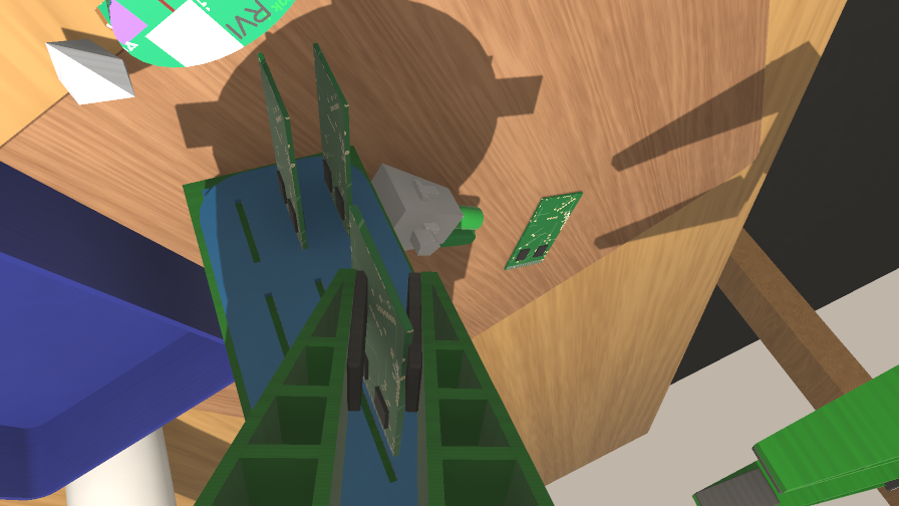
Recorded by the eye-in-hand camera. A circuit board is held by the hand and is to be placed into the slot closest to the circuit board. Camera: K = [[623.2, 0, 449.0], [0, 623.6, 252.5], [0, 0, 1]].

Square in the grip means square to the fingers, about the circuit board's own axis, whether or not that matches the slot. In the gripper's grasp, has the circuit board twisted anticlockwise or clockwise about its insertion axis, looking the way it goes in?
Anticlockwise
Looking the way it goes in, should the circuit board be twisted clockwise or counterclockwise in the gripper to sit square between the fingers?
It should be twisted clockwise in the gripper.
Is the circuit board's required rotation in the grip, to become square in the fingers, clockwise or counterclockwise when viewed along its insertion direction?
Clockwise
